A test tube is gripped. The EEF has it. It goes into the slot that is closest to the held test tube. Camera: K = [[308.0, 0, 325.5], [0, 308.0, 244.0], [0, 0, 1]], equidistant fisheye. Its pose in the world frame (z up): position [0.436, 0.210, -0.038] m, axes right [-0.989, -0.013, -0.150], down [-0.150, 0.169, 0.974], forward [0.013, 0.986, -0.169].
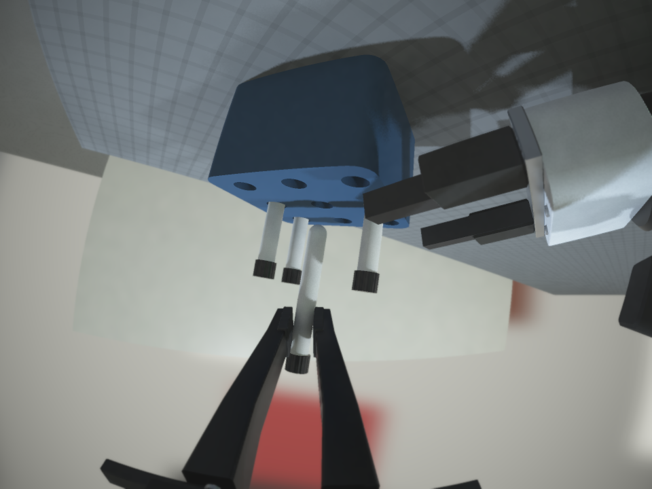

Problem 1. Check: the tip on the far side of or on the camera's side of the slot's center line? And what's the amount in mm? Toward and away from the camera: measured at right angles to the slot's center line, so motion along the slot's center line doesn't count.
Hard to tell from this view: probably between 5.0 mm to the camera's side and 5.0 mm to the far side. I'd look again from closer, or from another side.
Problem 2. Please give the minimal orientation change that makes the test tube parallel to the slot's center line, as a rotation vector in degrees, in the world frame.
[0, 0, 0]
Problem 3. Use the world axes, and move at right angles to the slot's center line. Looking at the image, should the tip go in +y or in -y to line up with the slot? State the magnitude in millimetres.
Unclear from this view: probably between 6.0 mm -y and 4.0 mm +y. A closer look or another angle would help.
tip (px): (319,224)
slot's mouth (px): (322,205)
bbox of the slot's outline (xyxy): [311, 201, 333, 208]
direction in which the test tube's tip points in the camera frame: [0.15, -0.97, 0.17]
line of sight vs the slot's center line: 73 degrees
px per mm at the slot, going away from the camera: 0.4
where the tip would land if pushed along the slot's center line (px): (322,204)
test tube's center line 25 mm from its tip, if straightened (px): (313,263)
